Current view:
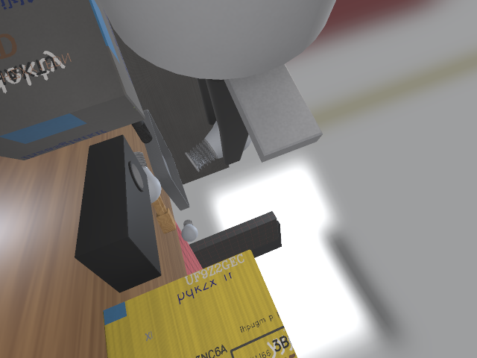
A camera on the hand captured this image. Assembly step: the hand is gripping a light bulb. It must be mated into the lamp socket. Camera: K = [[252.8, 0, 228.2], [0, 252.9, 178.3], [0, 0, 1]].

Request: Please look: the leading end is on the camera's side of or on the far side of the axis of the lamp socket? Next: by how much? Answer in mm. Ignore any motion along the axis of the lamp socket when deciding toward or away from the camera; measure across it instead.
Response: Hard to tell from this view: somewhere between 4.0 mm to the camera's side and 10.0 mm to the far side. A closer look or another angle would help.

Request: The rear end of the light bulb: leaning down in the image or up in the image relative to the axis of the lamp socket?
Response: up

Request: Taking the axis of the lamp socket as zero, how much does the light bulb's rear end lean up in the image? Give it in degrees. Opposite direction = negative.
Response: 15

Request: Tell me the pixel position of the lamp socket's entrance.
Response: (137, 175)

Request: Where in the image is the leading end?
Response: (191, 162)

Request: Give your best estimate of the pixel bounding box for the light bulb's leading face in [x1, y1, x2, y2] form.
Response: [184, 153, 197, 171]

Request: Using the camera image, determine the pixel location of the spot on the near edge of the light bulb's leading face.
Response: (191, 162)

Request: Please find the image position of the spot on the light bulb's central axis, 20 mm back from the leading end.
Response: (214, 146)

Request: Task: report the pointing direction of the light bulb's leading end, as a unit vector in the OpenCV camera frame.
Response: [-0.81, 0.58, -0.09]

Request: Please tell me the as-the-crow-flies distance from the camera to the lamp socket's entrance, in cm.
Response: 18.4 cm

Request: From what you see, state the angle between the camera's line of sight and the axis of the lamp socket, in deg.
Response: 78°

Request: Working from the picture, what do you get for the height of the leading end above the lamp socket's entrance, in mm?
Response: 37.4 mm

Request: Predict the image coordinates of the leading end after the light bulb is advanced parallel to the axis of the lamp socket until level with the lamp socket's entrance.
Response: (139, 181)

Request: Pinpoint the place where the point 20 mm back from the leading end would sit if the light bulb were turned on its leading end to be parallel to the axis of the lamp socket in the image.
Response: (218, 152)
